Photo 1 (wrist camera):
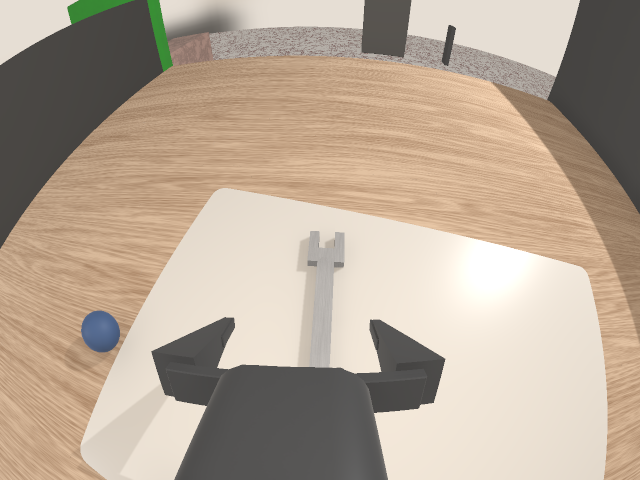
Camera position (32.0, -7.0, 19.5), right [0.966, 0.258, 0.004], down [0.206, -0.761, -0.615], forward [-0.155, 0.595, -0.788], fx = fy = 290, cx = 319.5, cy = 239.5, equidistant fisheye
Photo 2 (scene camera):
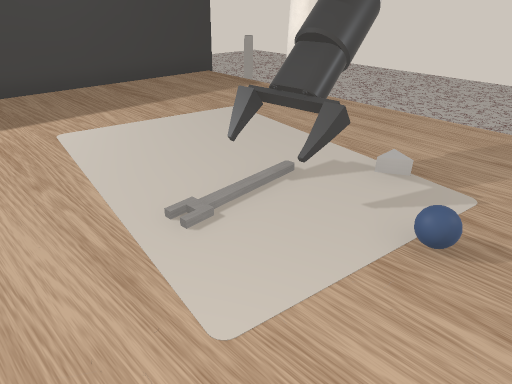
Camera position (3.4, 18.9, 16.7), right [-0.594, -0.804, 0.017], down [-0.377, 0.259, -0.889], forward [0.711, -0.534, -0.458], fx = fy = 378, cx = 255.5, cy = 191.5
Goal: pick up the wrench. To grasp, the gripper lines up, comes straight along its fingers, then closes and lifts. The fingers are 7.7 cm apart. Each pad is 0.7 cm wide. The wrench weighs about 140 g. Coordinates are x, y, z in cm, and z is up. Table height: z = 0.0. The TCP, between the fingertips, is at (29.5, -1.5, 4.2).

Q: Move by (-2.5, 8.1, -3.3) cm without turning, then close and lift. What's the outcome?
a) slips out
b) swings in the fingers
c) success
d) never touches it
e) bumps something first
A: c
